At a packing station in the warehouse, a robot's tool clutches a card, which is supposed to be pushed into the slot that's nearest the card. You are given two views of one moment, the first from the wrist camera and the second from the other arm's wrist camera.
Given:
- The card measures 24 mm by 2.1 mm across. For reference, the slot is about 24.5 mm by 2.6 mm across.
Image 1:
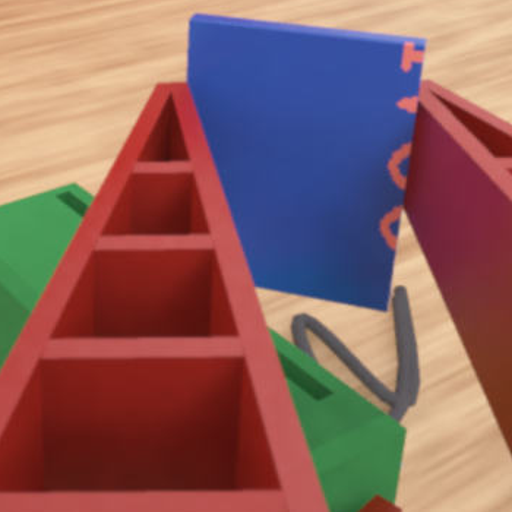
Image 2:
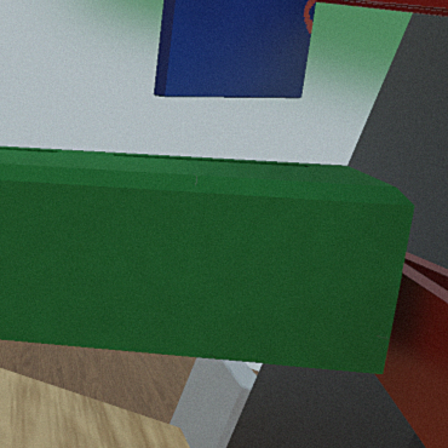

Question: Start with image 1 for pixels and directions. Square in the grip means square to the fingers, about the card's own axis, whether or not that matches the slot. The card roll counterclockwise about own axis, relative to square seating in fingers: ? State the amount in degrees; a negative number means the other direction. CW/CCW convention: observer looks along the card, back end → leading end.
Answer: -21

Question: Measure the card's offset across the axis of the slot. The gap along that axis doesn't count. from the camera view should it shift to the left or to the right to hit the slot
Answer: to the left

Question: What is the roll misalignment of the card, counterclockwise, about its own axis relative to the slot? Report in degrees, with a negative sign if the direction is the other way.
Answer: 37

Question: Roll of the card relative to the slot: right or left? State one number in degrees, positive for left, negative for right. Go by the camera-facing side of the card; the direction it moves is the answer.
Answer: -37
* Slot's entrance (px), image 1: (254, 341)
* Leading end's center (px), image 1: (281, 288)
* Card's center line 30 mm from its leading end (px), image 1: (303, 46)
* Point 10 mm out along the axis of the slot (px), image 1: (259, 271)
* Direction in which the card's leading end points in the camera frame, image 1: [0.02, 0.89, 0.46]
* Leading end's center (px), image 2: (230, 97)
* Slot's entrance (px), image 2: (209, 160)
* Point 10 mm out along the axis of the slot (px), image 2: (218, 81)
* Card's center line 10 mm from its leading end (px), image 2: (240, 16)
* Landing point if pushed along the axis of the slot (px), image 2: (222, 159)
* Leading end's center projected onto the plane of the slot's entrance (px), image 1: (276, 344)
